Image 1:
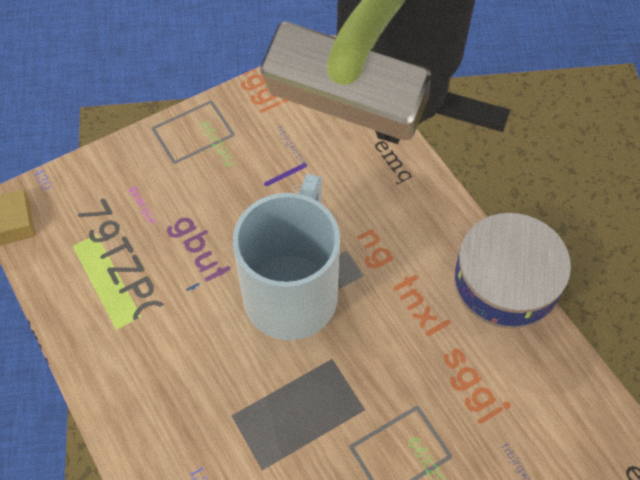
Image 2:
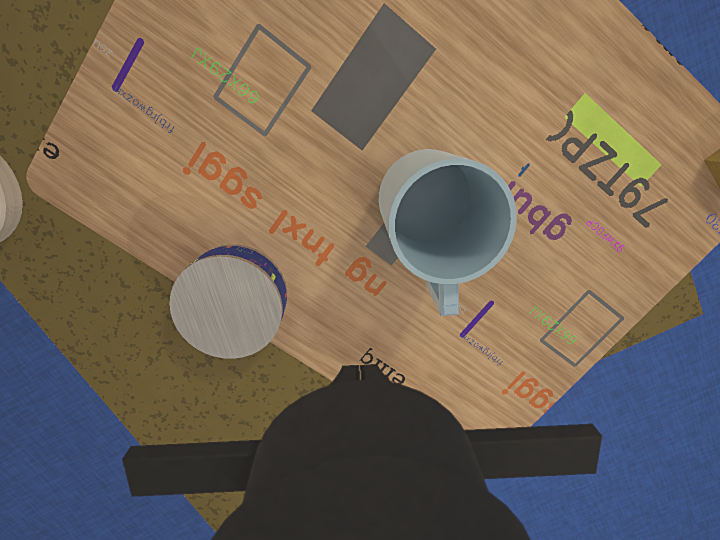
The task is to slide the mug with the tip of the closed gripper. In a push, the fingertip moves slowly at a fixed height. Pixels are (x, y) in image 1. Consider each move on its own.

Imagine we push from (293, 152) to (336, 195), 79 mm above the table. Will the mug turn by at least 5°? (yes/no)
yes

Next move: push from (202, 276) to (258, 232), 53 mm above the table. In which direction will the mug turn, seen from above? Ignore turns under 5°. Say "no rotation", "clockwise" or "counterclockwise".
clockwise

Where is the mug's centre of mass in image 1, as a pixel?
(291, 265)
